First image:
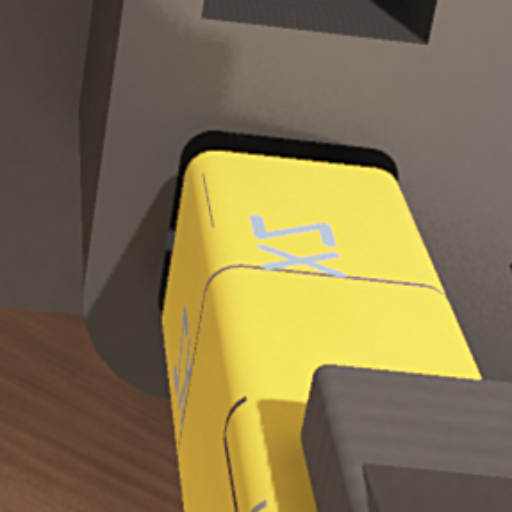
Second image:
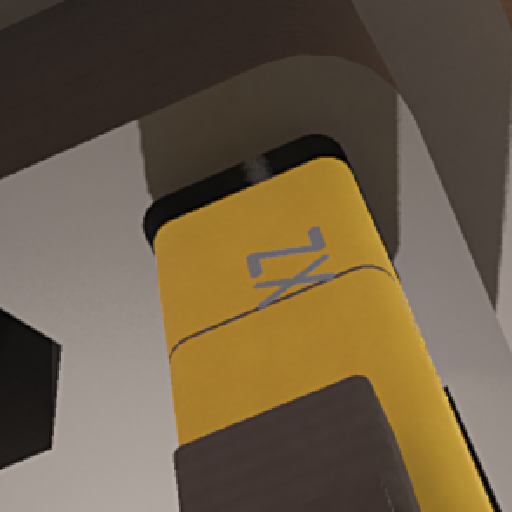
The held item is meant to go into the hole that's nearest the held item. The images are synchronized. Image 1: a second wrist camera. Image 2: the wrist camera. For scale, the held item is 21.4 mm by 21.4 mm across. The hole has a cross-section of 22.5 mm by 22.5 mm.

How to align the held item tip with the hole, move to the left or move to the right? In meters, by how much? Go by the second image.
Left, 0.0004 m

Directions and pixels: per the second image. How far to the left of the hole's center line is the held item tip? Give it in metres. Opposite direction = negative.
-0.0004

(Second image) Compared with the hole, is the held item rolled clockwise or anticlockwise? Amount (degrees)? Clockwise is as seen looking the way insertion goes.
0 deg

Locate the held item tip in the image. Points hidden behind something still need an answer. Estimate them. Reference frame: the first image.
(278, 254)

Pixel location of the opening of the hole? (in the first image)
(276, 239)

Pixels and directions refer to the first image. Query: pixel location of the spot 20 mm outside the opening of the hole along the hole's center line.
(299, 329)

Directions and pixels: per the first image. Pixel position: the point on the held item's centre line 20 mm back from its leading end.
(302, 348)

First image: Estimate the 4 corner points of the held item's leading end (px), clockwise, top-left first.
(195, 153), (393, 175), (356, 351), (166, 331)

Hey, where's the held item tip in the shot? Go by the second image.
(281, 274)

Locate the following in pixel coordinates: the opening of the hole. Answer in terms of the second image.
(272, 256)

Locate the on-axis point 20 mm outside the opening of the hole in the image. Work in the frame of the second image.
(296, 343)

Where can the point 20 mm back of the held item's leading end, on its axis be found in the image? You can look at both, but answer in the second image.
(306, 365)

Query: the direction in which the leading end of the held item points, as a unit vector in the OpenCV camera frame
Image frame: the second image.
[-0.02, -0.41, 0.91]

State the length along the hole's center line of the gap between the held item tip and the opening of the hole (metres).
0.0043 m

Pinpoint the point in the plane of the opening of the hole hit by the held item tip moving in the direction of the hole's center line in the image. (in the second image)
(276, 257)

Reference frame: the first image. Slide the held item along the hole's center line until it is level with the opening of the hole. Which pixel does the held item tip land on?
(273, 237)
